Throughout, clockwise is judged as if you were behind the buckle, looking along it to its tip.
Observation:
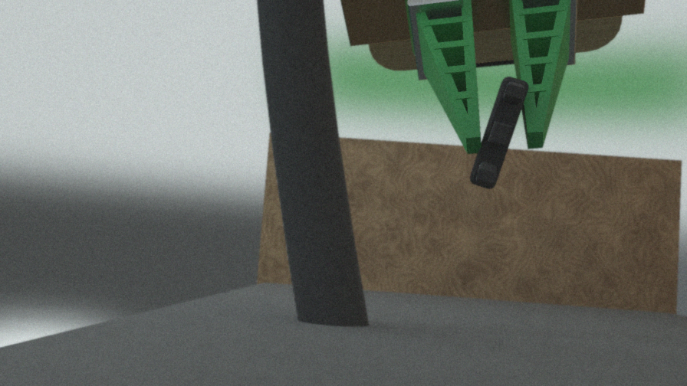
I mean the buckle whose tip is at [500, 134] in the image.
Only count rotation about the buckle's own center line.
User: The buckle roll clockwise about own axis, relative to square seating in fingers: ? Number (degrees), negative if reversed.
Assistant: -22.6
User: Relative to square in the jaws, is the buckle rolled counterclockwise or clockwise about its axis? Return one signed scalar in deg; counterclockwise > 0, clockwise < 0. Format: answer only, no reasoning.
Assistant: 22.6
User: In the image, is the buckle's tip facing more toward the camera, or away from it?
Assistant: Toward
